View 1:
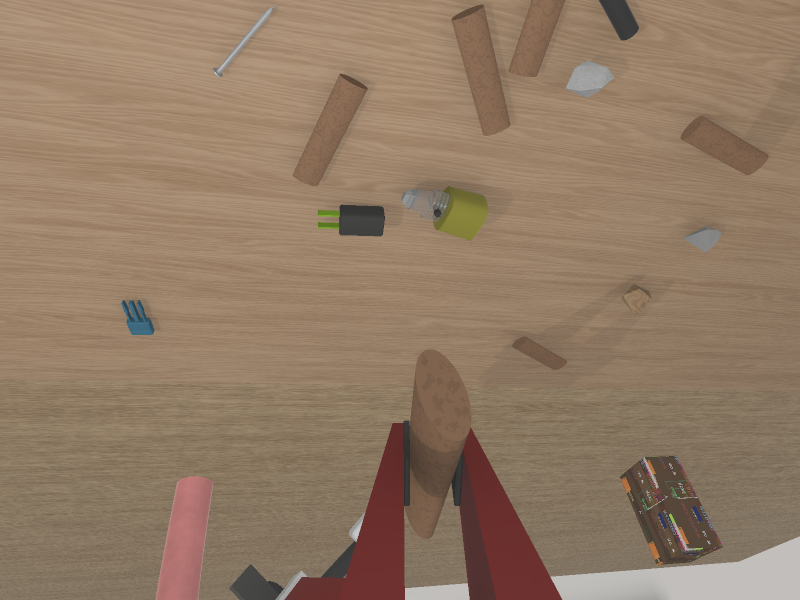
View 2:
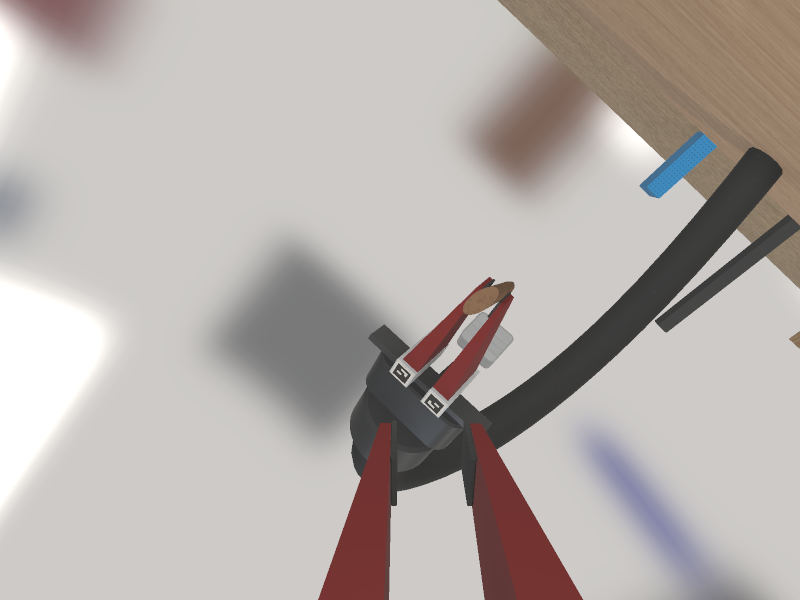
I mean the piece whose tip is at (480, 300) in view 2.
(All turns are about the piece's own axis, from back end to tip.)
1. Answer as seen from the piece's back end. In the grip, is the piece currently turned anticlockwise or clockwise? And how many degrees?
15° anticlockwise
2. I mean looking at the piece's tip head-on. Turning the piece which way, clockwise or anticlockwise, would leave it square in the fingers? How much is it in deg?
15° anticlockwise
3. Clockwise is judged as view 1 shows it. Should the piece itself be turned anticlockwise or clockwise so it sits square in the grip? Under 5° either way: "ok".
Clockwise
